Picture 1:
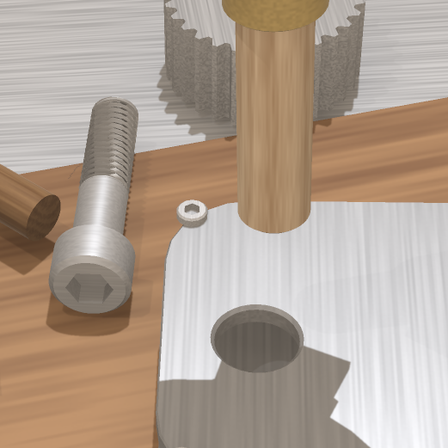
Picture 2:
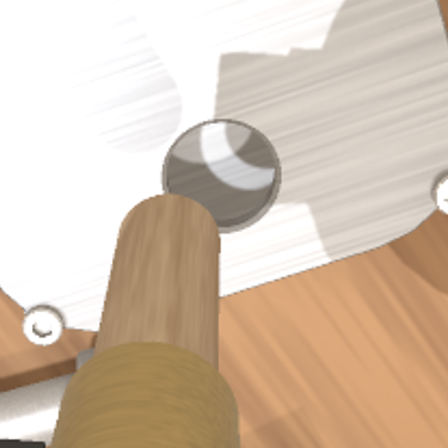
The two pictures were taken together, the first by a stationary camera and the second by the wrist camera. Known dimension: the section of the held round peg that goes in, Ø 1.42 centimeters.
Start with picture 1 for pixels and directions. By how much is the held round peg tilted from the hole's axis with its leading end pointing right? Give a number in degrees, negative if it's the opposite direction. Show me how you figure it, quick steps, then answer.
Leading end at (274, 213)
30 mm back along its center line: (274, 89)
If it were straight, that would be at (278, 94)
The difference has a component of 4.2 px left
At about 5.5 px/mm, that's 4.2 / 5.5 = 0.8 mm
Its back end leans asin(0.8 / 30) = 2° that way, so its leading end points right
=> 2

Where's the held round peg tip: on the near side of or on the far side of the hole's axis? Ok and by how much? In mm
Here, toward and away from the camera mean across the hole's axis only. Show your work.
Picture 1: leading end at (274, 213), hole at (257, 338)
Picture 2: leading end at (169, 239), hole at (221, 177)
Let g be the gap along the axis, d the offset away from picture 1's camera, and s the offset to the right in picture 1
s ≈ 2.5 mm
In picture 1 it looks 24.5 mm out along the axis: 0.67 g + 0.74 d = 24.5
In picture 2 it looks -8.0 mm across the axis (right is positive): -0.98 d - 0.2 s = -8.0
Solving: g = 28.1 mm, d = 7.7 mm
=> far side, 7.7 mm

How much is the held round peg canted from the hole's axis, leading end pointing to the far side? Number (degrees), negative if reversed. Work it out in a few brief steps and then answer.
If it were straight, the held round peg would be seen about 46° from end-on
It's seen about 49° from end-on
Its back end leans 49 - 46 = 3° to the far side, so its leading end points to the near side
=> -3

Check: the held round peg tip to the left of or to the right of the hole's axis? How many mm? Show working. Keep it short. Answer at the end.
Leading end at (274, 213), hole at (257, 338)
Gap along the axis ≈ 28.0 mm
Pushed straight in, it lands at (270, 311)
Its miss has a component of 12.0 px right
Scale that way ≈ 4.89 px/mm
Offset = 12.0 / 4.89 = 2.5 mm
=> right, 2.5 mm
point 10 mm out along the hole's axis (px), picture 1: (258, 304)
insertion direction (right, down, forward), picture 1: [0.07, 0.69, 0.72]
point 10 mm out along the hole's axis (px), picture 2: (223, 197)
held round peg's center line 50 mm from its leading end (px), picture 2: (148, 424)
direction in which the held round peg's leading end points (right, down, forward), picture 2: [0.08, -0.43, 0.90]
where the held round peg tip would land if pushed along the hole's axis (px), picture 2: (170, 177)

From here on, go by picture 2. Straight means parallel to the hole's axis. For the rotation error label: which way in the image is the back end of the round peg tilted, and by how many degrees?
Left, 2°

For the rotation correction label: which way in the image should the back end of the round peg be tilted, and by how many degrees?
Right, 2°
